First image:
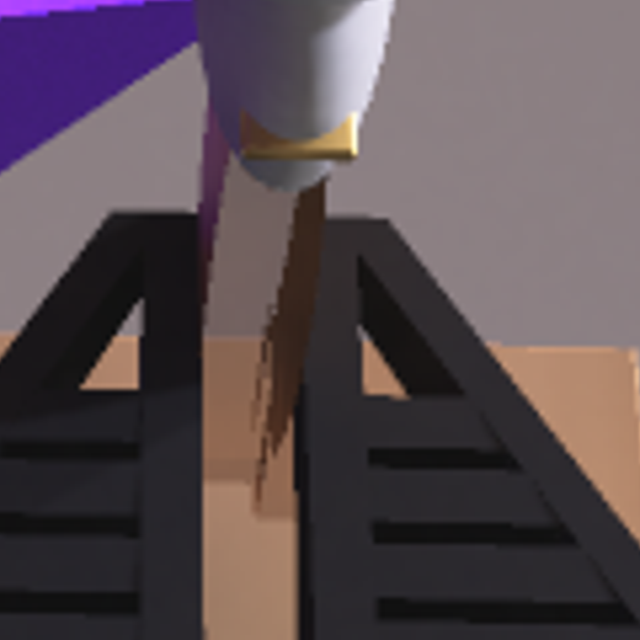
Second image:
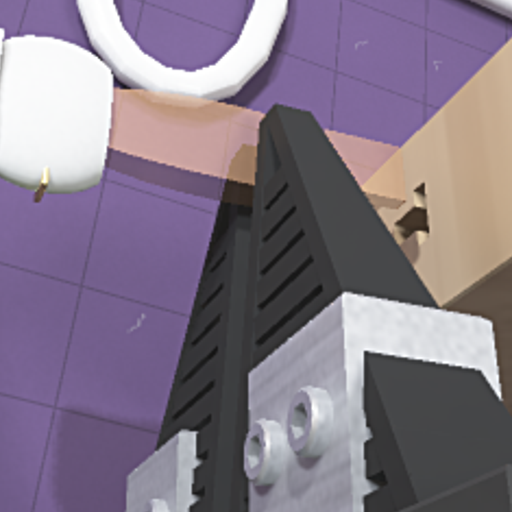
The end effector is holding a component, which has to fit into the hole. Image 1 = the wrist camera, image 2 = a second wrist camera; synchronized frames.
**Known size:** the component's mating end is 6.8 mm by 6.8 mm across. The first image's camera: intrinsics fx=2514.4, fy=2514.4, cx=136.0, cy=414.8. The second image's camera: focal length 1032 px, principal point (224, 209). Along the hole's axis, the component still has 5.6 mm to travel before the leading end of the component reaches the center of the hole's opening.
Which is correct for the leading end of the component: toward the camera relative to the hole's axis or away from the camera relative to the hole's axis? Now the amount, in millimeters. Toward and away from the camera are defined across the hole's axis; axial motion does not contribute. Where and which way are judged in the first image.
Away, 0.9 mm

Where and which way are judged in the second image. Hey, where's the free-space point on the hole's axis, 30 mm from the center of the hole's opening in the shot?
(165, 170)

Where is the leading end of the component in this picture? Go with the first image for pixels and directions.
(226, 459)

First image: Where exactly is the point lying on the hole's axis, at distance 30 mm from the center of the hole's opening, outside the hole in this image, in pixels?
(137, 176)

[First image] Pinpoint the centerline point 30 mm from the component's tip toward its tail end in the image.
(275, 84)

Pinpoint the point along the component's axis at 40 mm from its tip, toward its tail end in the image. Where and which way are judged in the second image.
(31, 109)

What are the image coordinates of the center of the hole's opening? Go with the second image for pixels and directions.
(410, 222)

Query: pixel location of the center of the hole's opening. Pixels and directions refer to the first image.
(119, 519)

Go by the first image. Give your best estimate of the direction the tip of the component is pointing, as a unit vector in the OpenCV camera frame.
[-0.03, 0.49, 0.87]

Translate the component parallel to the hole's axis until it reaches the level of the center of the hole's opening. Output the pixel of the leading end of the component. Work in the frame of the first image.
(219, 513)

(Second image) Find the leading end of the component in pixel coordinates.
(389, 188)

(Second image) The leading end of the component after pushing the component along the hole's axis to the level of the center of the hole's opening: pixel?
(433, 198)

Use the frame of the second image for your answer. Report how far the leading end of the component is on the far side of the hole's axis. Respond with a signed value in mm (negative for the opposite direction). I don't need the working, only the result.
-3.9

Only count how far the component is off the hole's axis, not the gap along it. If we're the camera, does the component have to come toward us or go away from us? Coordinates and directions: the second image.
away from us
